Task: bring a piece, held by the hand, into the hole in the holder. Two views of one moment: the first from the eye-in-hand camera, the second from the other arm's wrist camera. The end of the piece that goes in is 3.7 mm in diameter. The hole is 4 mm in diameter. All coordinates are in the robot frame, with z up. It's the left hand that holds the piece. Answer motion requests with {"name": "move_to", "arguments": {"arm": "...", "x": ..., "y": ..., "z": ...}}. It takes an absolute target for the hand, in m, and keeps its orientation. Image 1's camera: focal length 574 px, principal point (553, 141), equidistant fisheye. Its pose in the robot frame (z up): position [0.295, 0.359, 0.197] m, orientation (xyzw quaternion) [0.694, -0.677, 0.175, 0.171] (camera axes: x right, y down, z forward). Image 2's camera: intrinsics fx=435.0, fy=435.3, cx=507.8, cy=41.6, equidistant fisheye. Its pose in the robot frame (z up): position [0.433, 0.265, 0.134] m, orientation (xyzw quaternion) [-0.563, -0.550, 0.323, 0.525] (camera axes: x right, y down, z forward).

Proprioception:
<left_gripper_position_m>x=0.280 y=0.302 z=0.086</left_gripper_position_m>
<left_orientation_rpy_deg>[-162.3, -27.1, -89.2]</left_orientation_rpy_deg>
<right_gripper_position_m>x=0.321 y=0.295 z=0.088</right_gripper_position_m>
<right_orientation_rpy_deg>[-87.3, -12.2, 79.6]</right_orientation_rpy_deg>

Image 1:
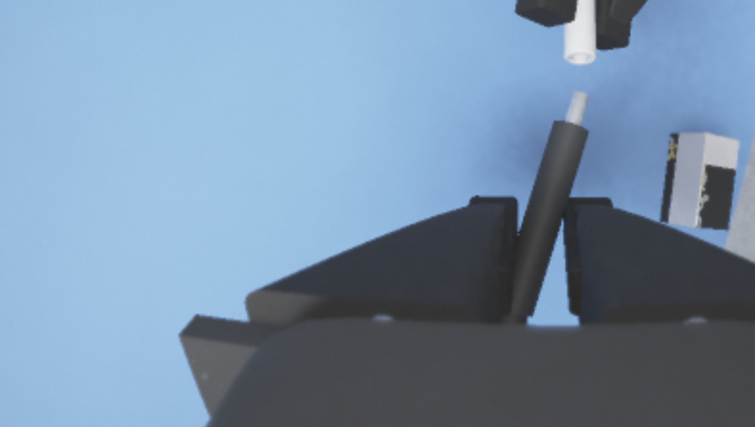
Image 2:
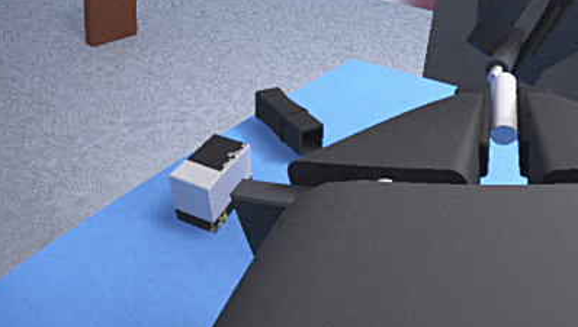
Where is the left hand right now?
x=0.280 y=0.302 z=0.086
